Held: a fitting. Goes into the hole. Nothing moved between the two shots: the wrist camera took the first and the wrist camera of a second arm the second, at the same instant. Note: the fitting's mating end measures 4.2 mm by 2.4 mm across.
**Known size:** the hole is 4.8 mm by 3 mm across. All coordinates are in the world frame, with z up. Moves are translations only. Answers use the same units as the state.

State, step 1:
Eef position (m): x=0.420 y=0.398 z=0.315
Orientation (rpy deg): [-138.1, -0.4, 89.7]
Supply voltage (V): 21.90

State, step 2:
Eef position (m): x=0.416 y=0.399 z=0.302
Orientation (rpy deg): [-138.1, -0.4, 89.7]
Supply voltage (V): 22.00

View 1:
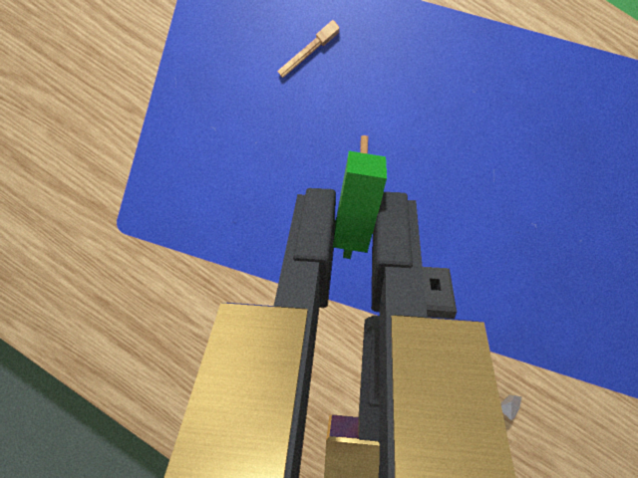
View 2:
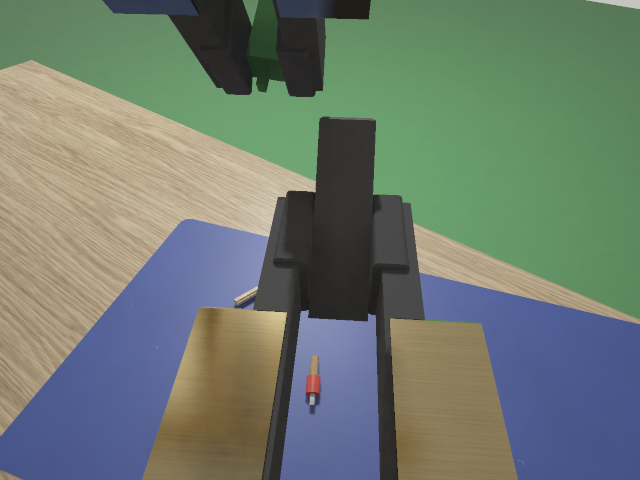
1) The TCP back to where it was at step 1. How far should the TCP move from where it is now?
x=0.004 y=-0.001 z=0.013
